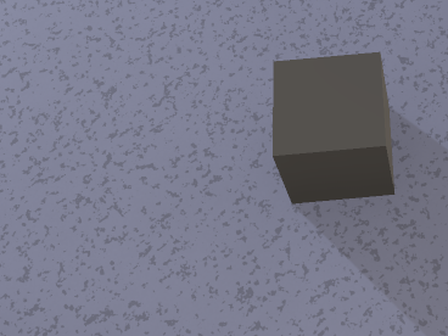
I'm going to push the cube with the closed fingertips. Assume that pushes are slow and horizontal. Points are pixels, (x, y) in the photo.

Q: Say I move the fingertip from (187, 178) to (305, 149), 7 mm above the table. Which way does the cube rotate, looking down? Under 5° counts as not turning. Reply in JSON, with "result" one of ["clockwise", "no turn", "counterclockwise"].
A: {"result": "no turn"}

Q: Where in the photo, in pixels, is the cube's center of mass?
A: (335, 129)
